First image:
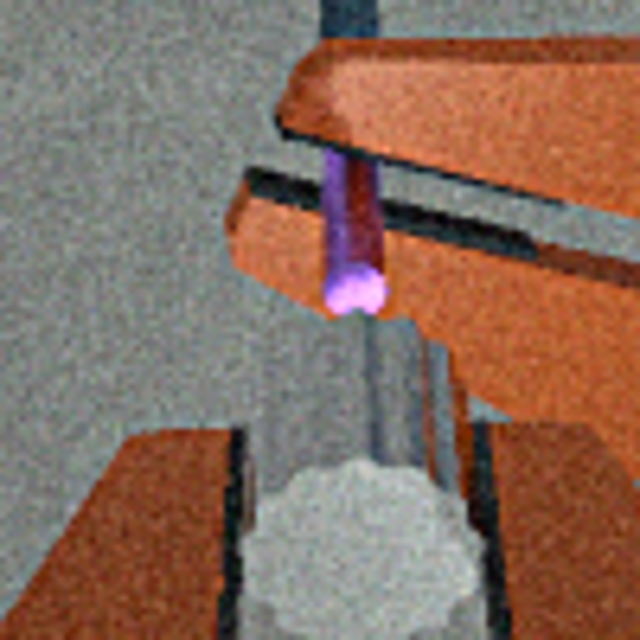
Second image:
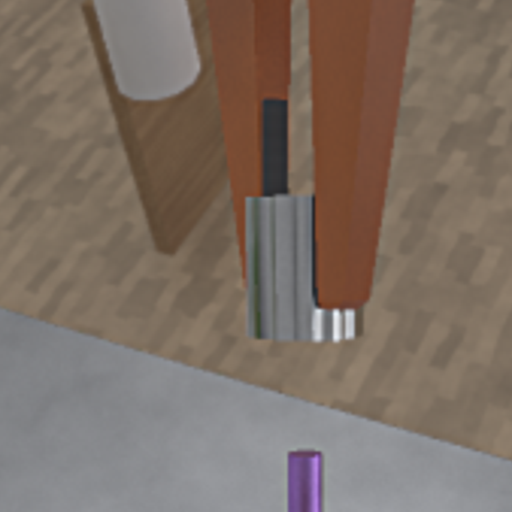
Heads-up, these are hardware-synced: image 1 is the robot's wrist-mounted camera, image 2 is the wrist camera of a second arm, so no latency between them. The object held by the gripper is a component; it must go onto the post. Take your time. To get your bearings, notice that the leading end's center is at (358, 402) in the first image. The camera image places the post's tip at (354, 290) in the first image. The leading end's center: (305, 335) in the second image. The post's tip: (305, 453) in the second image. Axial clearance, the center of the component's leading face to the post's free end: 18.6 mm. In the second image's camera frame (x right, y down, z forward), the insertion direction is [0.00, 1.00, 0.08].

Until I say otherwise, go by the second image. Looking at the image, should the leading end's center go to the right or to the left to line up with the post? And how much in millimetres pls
0.0 mm
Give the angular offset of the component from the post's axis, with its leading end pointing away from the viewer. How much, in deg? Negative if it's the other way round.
0
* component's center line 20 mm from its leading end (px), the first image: (361, 548)
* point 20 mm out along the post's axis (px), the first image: (357, 411)
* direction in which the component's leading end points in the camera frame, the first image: [0.00, -0.34, 0.94]
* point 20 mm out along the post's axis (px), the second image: (305, 325)
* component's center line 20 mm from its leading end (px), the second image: (304, 204)
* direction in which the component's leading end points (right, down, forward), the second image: [0.01, 1.00, 0.09]
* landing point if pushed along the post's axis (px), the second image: (305, 453)
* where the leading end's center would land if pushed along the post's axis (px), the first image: (355, 290)
